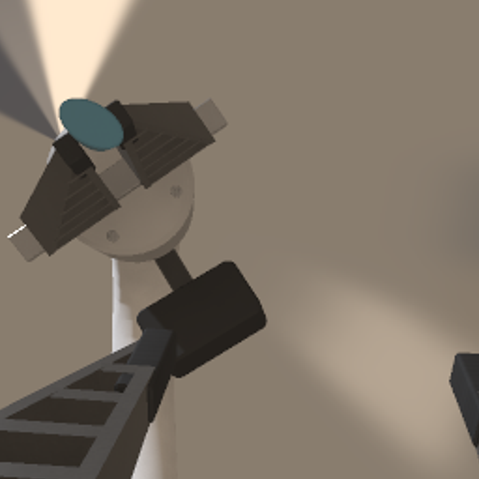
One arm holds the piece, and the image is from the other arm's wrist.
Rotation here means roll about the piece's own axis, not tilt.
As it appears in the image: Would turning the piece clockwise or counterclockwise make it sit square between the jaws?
clockwise

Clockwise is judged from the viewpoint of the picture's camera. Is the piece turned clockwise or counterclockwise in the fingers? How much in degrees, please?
counterclockwise, 29°
